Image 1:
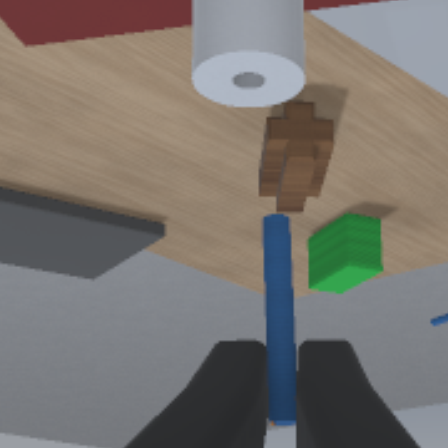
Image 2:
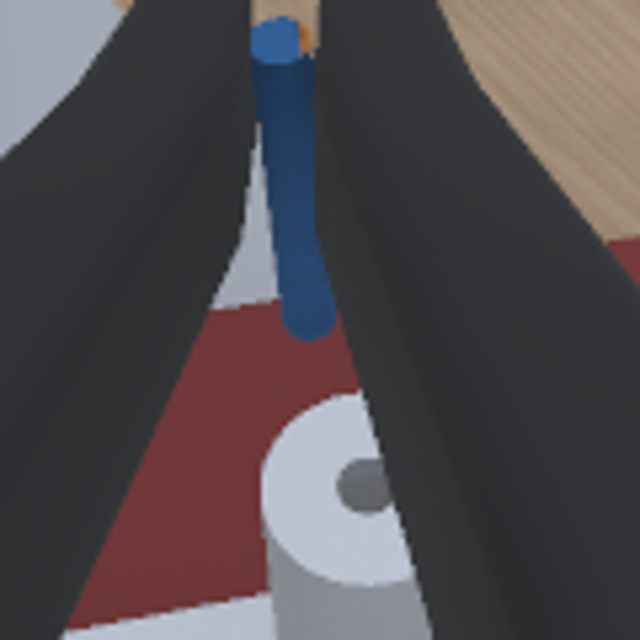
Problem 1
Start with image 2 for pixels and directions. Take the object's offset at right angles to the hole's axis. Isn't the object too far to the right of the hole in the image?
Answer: No
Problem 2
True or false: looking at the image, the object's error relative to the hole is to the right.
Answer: False
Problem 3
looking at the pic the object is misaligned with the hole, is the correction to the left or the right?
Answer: to the right
